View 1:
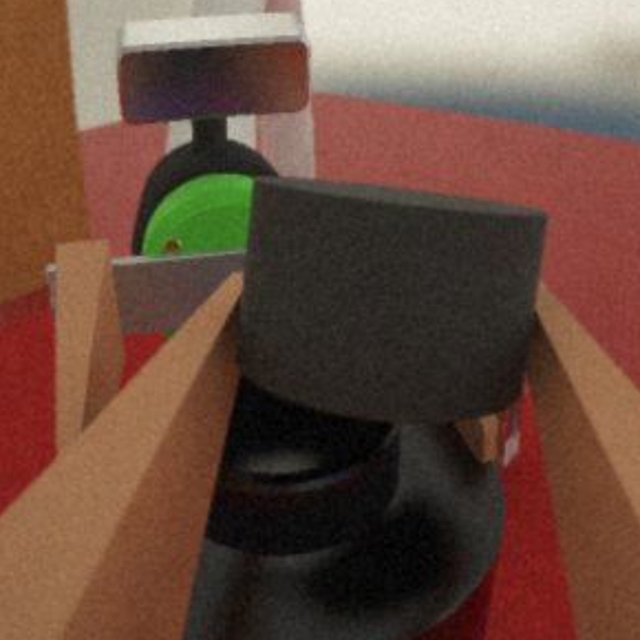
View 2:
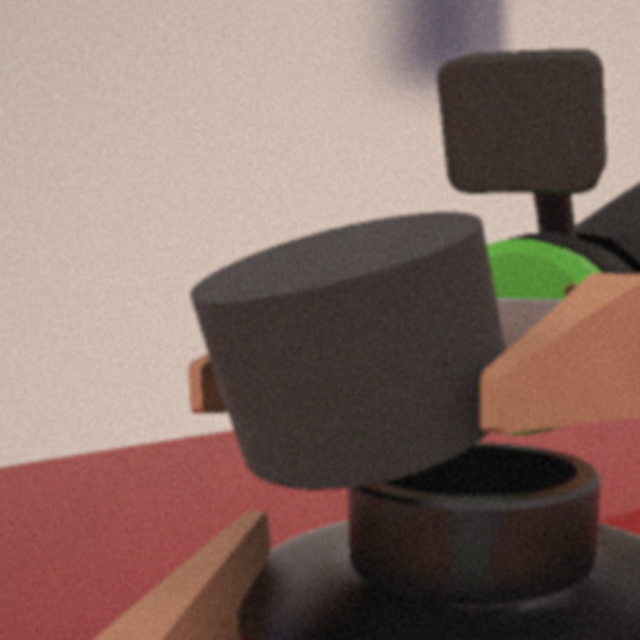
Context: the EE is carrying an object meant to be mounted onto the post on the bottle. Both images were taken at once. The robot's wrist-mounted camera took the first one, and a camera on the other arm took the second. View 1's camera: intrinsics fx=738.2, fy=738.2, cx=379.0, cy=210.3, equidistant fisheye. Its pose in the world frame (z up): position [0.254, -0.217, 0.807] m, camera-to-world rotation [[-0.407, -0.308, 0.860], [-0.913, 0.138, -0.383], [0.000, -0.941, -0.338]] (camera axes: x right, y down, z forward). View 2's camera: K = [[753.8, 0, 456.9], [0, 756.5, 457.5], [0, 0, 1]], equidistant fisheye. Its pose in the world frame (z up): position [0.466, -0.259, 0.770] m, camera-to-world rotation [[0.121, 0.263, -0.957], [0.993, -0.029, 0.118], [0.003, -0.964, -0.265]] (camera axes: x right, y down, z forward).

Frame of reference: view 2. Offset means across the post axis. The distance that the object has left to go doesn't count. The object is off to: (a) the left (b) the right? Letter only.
a
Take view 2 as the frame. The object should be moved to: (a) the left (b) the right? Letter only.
b
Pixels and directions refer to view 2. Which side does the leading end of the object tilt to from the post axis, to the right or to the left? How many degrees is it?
12° right
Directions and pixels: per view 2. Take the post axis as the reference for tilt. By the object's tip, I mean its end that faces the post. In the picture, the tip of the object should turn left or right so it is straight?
left
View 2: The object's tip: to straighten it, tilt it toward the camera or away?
Toward, by 14°.
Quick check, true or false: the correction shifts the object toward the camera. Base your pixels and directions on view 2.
True
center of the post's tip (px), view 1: [278, 406]
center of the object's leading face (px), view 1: [379, 371]
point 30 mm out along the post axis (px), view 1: [266, 240]
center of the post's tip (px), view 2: [473, 467]
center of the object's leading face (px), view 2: [376, 417]
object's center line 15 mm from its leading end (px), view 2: [354, 332]
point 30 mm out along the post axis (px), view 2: [475, 276]
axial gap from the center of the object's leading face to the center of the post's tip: 7 mm
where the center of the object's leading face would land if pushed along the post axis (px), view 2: [377, 460]
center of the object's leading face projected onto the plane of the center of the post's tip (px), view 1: [378, 407]
